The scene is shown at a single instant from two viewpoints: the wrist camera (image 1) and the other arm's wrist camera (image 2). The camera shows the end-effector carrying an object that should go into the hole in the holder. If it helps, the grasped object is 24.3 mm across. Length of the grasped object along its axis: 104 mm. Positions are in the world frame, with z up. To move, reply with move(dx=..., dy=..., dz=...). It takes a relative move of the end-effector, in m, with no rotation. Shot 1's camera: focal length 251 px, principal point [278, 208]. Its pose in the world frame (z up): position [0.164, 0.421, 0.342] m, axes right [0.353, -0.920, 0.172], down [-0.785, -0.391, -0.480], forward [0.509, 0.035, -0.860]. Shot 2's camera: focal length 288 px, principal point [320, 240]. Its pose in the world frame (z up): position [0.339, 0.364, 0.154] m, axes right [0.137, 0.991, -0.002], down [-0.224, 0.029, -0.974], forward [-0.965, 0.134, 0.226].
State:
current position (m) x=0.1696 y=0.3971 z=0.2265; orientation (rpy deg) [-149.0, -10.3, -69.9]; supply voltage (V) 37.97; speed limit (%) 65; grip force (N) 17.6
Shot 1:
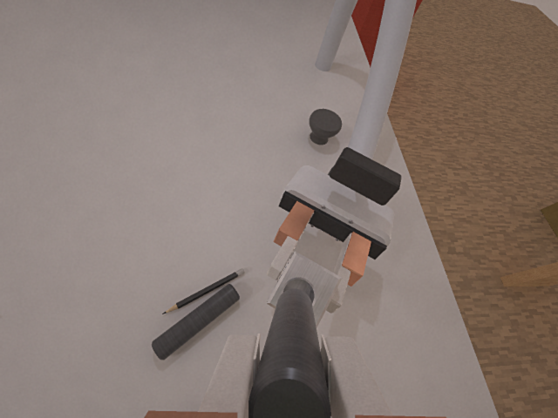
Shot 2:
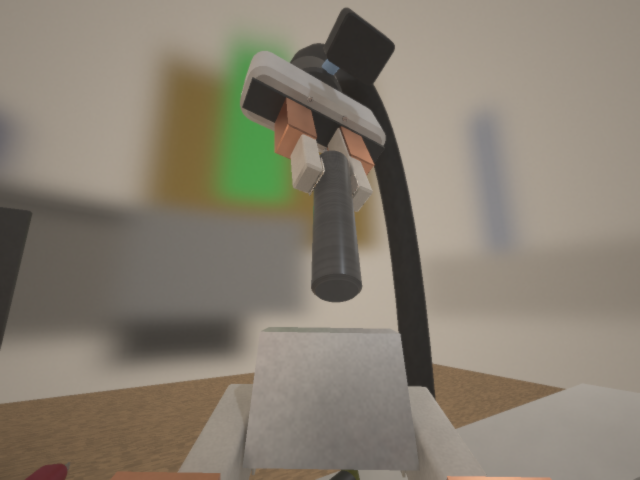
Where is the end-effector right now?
x=0.1696 y=0.3971 z=0.2265

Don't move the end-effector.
move(dx=0.0000, dy=0.0000, dz=0.0000)
